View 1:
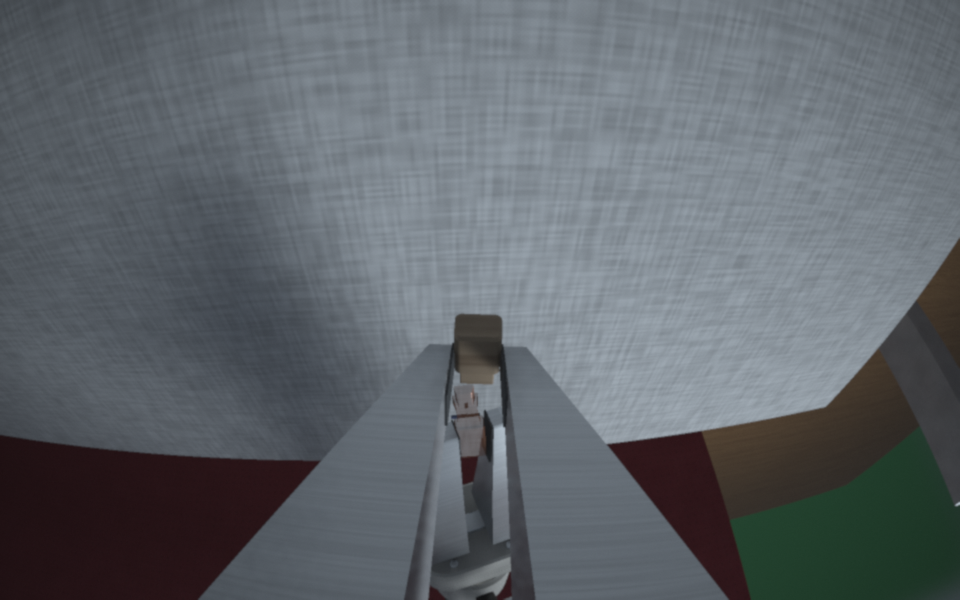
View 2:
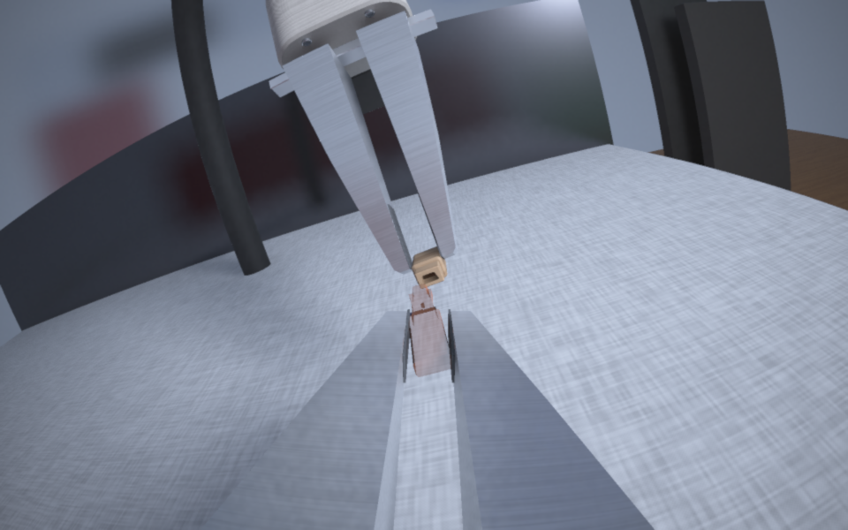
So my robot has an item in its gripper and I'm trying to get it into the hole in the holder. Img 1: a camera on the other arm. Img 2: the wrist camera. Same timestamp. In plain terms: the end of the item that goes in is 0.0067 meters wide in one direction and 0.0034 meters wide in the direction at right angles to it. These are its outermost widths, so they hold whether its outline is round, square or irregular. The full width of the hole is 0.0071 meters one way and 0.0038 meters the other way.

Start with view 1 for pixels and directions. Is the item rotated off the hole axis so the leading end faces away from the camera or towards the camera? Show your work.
Leading end at [463, 389]
50 mm back along its center line: [473, 448]
If it were straight, that would be at [464, 456]
The difference has a component of 7.9 px away from the camera
At about 2.13 px/mm, that's 7.9 / 2.13 = 3.7 mm
Its rear end leans asin(3.7 / 50) = 4° that way, so its leading end points towards the camera
Final answer: Towards
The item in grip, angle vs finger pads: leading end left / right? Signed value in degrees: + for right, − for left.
-5
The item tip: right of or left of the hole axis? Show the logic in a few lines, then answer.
Leading end at [463, 389], hole at [476, 375]
Gap along the axis ≈ 8.1 mm
Pushed straight in, it lands at [463, 375]
Its miss has a component of 13.3 px left
Scale that way ≈ 3.17 px/mm
Offset = 13.3 / 3.17 = 4.2 mm
Final answer: Left
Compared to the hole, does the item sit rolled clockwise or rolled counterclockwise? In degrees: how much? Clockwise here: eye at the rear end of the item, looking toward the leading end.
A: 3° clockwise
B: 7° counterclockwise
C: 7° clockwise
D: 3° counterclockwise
C
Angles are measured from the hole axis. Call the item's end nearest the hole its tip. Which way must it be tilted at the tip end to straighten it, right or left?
right
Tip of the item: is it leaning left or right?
Left.
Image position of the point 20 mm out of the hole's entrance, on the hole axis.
[475, 408]
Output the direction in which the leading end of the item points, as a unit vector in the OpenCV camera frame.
[-0.05, -0.64, -0.76]
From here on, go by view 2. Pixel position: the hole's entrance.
[429, 277]
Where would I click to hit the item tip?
[419, 288]
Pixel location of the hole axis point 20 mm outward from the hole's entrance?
[429, 296]
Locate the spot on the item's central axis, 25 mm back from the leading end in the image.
[424, 318]
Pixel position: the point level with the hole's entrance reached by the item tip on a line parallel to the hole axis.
[419, 281]
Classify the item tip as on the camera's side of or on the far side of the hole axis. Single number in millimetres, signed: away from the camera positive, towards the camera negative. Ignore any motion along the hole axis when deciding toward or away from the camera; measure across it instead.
1.6
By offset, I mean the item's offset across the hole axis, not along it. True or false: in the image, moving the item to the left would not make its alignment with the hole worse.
False
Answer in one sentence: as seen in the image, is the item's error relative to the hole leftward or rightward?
Its error is leftward.
